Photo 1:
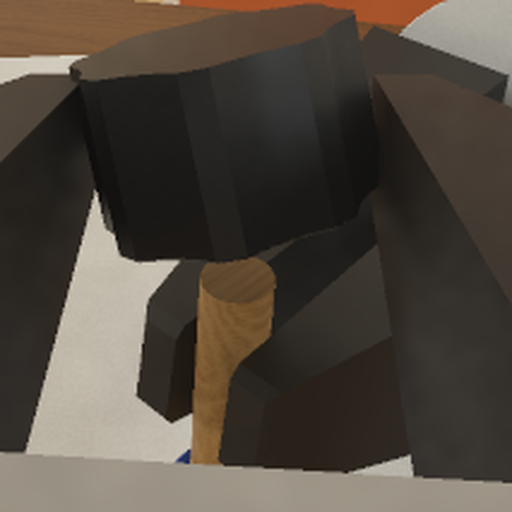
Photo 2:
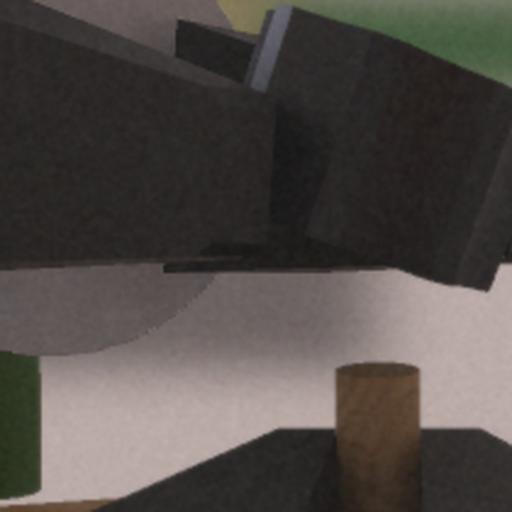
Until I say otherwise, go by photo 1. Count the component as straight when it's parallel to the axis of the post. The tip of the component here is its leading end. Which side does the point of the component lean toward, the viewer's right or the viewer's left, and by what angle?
The viewer's right, 15°
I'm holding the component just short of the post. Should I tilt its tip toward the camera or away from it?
Away from the camera.
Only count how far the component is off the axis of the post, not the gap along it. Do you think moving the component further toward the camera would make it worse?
Yes
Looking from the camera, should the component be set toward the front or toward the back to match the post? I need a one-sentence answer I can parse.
It should be set toward the back.
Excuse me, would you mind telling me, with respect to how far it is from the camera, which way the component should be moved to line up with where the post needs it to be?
Farther from the camera
